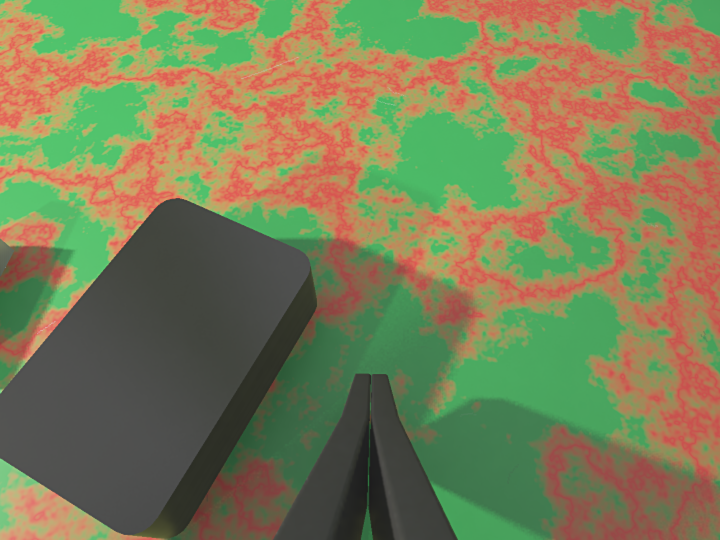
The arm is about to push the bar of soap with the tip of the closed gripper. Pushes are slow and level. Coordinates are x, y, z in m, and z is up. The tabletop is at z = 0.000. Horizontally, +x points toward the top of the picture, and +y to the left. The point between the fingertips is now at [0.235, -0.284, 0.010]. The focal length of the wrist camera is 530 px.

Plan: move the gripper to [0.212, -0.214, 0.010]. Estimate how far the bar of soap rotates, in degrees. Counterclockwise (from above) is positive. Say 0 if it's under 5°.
-27

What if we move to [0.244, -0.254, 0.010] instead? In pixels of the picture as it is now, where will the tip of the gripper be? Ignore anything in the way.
[265, 384]

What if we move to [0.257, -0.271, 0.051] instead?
[315, 277]
